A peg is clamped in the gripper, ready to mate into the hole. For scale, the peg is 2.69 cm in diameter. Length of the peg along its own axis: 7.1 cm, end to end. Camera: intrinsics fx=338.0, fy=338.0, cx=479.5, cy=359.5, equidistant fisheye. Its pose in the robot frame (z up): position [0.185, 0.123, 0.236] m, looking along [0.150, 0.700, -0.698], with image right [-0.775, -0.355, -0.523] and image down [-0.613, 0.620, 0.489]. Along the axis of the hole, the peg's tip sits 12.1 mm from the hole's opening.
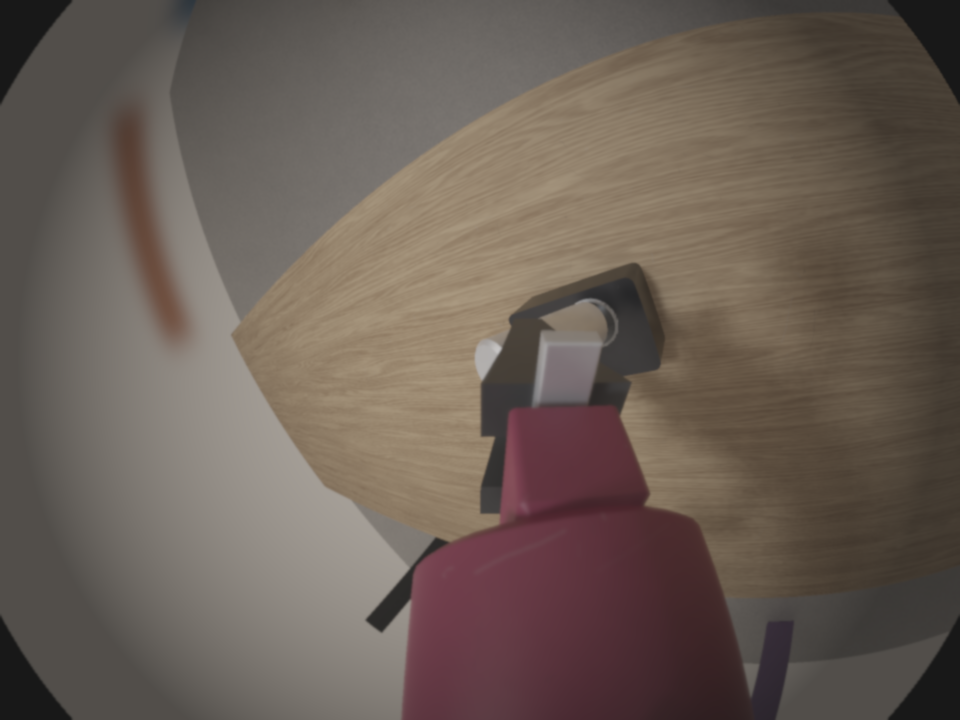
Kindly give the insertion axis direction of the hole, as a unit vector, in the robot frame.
[0.00, 0.00, -1.00]

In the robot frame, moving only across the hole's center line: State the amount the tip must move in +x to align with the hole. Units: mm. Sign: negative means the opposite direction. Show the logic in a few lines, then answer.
Move right ≈ -0.6 mm, along [-0.91, -0.42, 0.00]
Move down in the image ≈ 6.0 mm, along [-0.42, 0.91, 0.00]
x: -0.6 × -0.91 + 6.0 × -0.42 = -2.0 mm
Final answer: -2.0

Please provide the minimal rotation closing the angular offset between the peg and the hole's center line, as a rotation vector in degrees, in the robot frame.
[9, -20, 0]

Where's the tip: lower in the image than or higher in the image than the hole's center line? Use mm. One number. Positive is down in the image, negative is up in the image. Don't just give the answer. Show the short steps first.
Tip at x=589, y=324, hole at x=592, y=324
Gap along the axis ≈ 12.1 mm
Pushed straight in, it lands at x=594, y=316
Its miss has a component of 9.0 px up in the image
Scale that way ≈ 1.5 px/mm
Offset = 9.0 / 1.5 = 6.0 mm
Final answer: -6.0

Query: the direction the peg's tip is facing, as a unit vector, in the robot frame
[-0.33, -0.15, -0.93]

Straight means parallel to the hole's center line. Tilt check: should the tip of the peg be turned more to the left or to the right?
left

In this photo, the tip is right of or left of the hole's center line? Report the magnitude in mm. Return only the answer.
Right, 0.6 mm

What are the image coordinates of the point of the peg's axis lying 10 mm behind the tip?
x=578, y=329

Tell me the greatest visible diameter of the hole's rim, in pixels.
47 px

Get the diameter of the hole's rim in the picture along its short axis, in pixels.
41 px

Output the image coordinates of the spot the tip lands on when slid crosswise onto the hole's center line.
x=586, y=333
